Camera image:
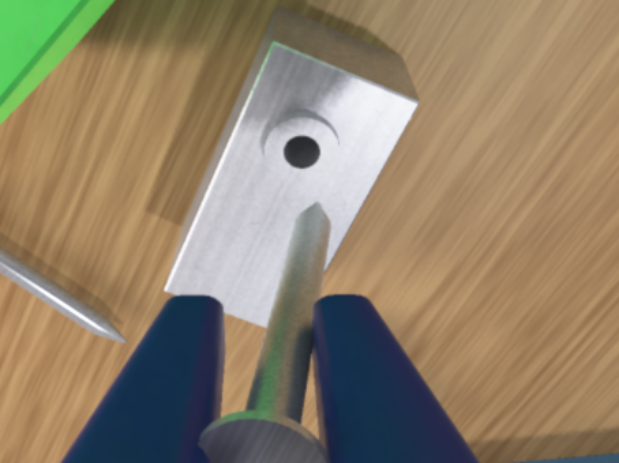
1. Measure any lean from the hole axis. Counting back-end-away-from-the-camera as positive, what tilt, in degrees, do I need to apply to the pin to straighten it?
6.1 degrees
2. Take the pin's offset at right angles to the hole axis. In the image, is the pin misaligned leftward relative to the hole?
No
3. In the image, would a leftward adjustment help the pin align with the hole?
Yes
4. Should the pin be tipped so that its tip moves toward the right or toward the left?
Its tip should move toward the left.
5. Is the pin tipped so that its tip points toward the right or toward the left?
Its tip points toward the right.
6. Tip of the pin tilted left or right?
Right
